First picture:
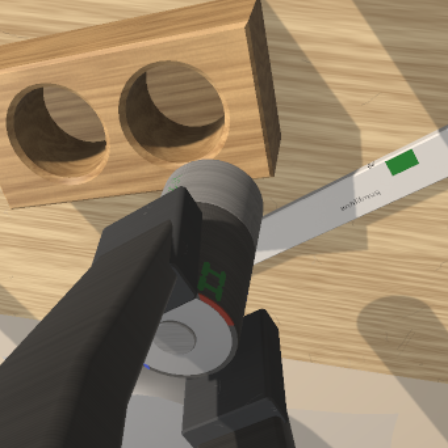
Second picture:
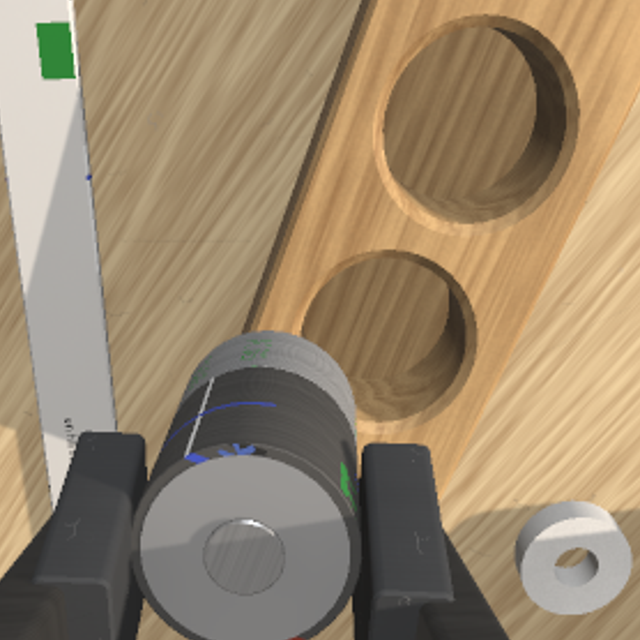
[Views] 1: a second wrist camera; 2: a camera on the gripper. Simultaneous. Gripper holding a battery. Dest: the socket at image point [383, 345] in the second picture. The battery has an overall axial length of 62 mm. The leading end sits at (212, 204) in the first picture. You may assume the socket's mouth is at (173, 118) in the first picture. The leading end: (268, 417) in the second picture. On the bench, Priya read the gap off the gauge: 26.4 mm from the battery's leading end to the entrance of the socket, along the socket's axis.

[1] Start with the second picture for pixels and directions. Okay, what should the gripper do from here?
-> Shift the battery 2.36 cm right and 0.40 cm to the near side. Then push it straight in.
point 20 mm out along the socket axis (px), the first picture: (160, 145)
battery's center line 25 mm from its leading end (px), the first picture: (199, 251)
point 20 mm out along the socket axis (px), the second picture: (390, 375)
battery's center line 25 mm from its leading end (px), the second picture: (260, 464)
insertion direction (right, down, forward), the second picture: [0.04, -0.48, 0.87]
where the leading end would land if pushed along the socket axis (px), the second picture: (271, 374)
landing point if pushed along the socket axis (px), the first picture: (224, 165)
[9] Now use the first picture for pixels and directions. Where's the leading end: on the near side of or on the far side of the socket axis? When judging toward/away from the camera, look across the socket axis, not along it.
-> far side
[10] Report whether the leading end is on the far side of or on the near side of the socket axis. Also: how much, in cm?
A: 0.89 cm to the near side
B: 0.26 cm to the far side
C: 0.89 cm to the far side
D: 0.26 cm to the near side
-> C
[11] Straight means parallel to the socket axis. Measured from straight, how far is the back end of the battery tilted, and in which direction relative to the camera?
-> 2°, away from the camera
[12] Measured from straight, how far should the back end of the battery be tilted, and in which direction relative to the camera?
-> 2°, toward the camera
